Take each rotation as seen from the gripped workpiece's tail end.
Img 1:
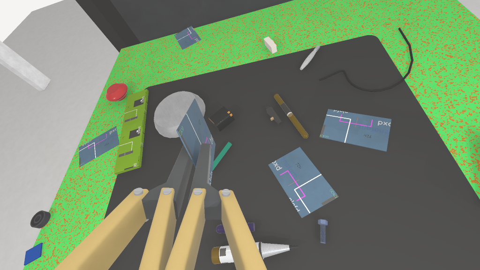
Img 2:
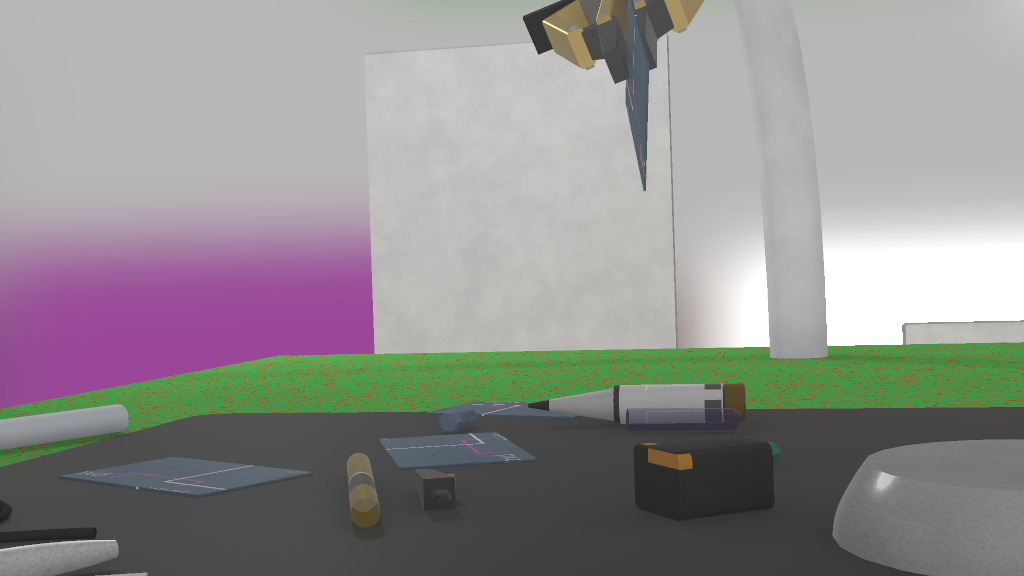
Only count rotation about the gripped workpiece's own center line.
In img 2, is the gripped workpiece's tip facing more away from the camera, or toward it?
toward
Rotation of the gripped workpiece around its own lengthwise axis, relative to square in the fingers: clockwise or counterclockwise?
counterclockwise
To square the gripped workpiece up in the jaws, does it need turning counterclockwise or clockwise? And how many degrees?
clockwise, 22°
